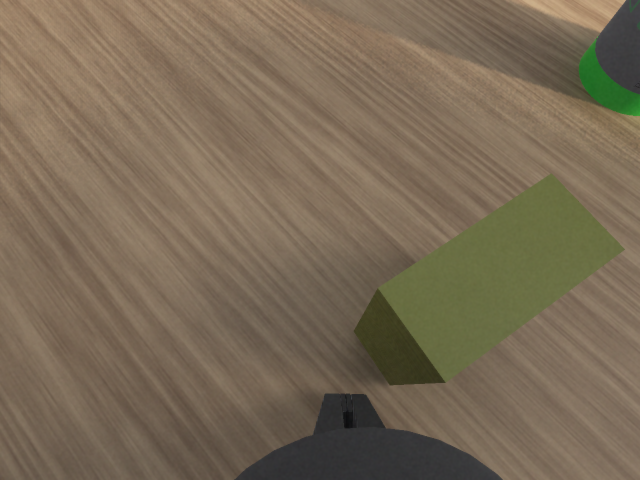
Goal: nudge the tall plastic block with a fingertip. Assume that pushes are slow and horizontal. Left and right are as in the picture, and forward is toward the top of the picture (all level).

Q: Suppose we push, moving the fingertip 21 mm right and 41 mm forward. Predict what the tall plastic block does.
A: It slides, and turns clockwise by about 20° (seen from above).

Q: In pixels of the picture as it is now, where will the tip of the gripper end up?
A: [390, 308]

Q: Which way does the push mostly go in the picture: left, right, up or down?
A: up

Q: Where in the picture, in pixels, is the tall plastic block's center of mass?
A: [454, 300]
